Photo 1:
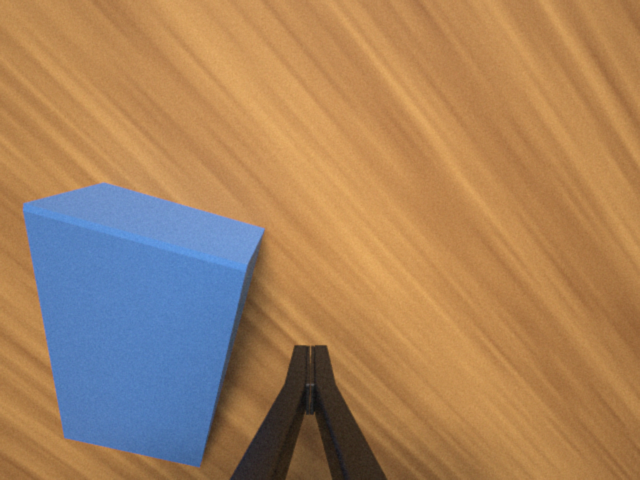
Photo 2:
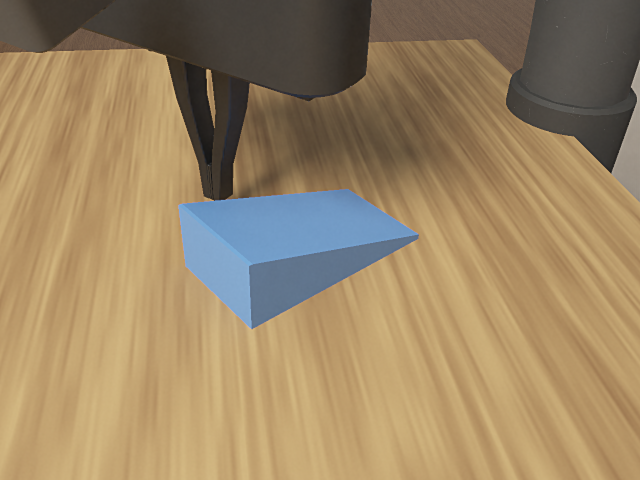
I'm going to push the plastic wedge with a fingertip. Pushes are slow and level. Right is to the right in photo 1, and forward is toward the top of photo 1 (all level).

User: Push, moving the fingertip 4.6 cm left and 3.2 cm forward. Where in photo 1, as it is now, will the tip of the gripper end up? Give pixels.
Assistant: (172, 277)

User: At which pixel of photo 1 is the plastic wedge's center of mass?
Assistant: (152, 320)

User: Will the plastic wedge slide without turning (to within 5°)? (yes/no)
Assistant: no
